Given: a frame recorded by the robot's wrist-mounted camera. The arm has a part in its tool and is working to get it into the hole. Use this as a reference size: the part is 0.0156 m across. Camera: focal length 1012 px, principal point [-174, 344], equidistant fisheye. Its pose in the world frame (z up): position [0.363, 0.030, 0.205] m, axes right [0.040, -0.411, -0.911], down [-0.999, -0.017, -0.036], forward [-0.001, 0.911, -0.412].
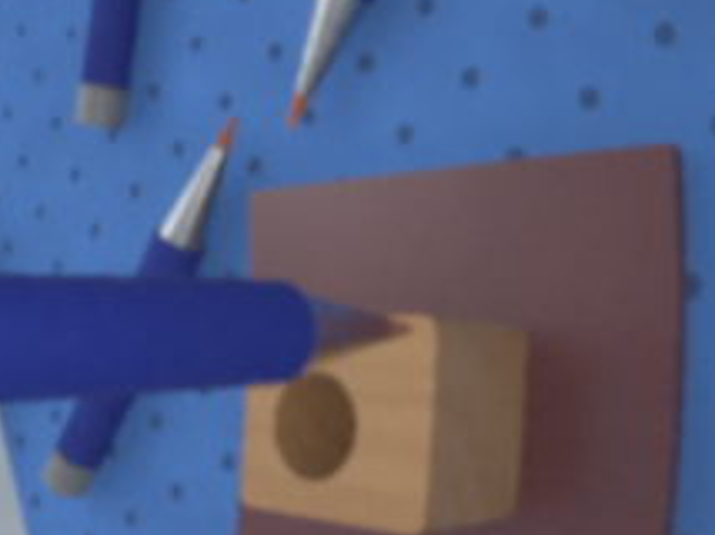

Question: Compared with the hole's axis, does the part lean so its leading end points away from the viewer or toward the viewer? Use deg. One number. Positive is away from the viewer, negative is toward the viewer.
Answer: 0
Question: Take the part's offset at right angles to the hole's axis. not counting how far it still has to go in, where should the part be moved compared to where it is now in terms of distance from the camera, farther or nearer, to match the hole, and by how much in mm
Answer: farther, 26 mm
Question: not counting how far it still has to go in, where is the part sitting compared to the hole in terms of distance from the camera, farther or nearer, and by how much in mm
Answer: nearer, 26 mm
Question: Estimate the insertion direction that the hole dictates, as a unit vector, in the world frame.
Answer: [0.00, 0.00, -1.00]
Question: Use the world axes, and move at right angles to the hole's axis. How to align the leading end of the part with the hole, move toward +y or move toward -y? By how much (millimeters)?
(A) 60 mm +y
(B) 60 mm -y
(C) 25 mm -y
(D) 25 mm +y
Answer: D
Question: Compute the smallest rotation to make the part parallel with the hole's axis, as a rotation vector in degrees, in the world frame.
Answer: [0, 3, 0]
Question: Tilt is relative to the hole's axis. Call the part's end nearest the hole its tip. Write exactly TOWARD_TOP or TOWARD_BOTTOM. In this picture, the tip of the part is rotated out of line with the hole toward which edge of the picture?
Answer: TOWARD_TOP
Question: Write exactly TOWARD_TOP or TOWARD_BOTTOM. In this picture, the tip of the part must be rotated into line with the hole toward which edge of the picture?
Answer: TOWARD_BOTTOM
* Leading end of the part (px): [409, 328]
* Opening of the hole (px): [313, 426]
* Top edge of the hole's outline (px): [315, 370]
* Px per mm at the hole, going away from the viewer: 3.9
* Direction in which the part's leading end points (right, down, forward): [0.91, -0.02, 0.40]
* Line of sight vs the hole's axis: 38°
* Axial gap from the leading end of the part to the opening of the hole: 5 mm
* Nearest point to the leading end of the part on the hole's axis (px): [296, 426]
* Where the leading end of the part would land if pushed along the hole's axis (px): [425, 330]
